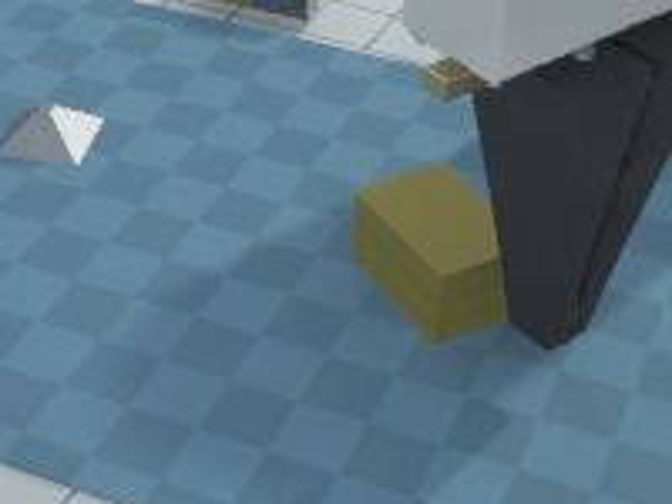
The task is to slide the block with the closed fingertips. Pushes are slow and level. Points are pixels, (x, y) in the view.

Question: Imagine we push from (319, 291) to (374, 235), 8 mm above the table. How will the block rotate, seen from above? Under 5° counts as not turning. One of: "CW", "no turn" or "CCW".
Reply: CW
